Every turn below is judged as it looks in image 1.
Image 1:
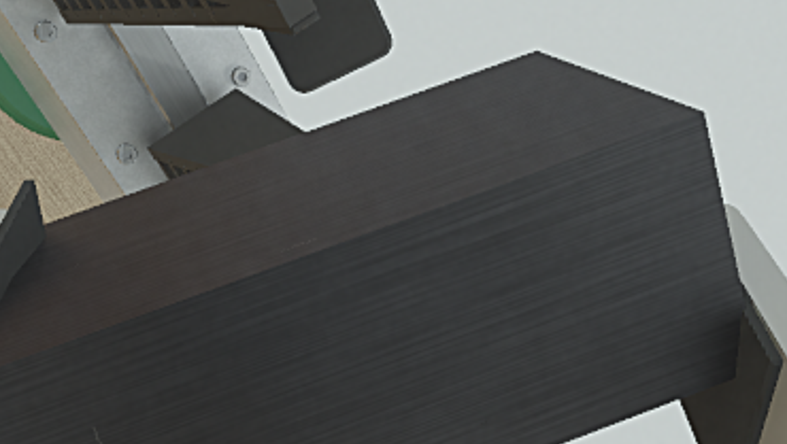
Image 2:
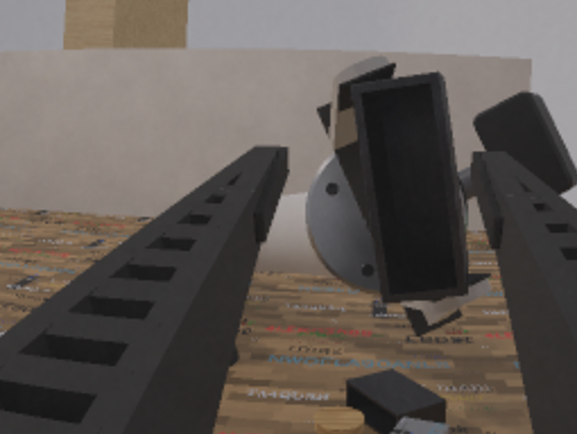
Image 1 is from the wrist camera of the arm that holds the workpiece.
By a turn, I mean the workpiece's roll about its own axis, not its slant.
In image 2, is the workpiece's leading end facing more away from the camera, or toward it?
Toward

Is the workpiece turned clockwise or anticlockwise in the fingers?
Anticlockwise

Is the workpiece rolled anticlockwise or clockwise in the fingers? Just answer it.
Anticlockwise
